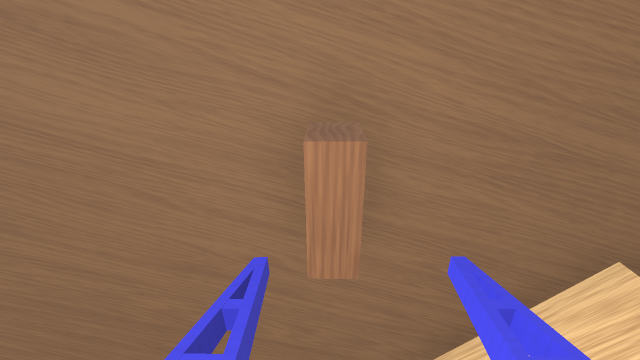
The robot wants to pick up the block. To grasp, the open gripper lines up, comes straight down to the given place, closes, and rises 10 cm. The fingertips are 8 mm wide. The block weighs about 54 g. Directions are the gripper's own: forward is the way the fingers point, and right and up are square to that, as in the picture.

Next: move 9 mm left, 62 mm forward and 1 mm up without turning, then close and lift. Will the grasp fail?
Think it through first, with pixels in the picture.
Open fingertips: (272, 188) and (389, 187)
Their height above the table: 19 mm
Way in: clear.
The fingers overlap it by 19 mm from their tips.
Width at the pads: 28 mm
Once gripped, the pads press on it head-on.
Weight: about 54 g
Center of mass: (333, 200), 8 mm horizontally from the middle of where it's gripped
The pads can hold that.
Answer: No.

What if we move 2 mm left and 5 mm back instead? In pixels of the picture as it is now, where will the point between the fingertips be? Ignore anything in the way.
(354, 274)

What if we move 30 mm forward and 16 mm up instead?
(352, 188)

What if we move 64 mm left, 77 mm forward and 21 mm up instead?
(237, 148)

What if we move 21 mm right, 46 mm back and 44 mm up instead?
(528, 244)
